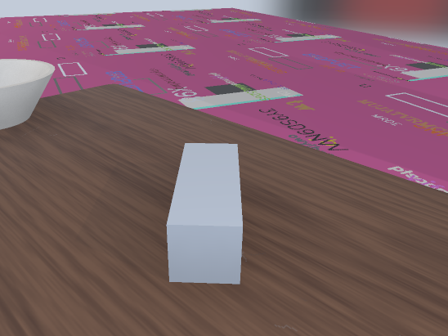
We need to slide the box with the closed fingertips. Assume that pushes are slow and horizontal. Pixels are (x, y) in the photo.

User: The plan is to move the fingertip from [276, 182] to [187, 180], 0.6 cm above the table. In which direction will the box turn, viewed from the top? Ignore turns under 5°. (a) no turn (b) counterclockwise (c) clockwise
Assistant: b

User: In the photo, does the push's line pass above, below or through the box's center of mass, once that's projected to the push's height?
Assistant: Above it

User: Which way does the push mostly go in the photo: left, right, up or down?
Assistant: left
